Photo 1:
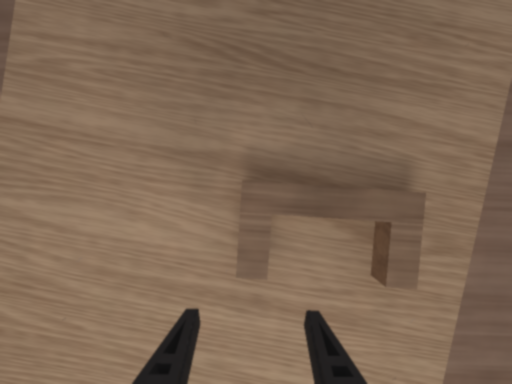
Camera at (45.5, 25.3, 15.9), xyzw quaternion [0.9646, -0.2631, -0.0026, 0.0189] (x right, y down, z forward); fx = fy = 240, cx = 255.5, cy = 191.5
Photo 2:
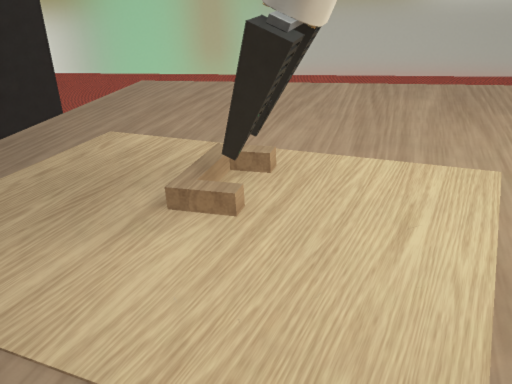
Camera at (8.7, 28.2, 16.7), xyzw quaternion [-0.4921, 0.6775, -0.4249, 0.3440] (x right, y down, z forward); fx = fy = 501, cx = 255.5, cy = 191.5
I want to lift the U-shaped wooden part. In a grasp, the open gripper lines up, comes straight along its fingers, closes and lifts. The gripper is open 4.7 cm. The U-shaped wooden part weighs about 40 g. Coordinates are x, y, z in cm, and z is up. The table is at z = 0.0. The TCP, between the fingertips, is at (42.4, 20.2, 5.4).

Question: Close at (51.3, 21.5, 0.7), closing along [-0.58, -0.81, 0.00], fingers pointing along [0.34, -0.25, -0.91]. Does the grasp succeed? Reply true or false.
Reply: true
